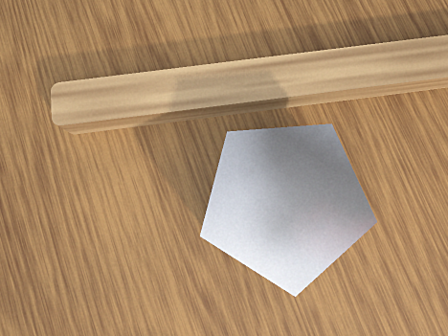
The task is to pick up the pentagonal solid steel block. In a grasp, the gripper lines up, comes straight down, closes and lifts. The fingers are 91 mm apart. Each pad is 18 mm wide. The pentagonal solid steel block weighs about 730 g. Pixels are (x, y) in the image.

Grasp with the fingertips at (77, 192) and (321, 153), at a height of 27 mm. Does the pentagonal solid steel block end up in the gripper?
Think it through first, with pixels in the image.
Way in: a finger hits the pentagonal solid steel block at (333, 169).
Answer: No.
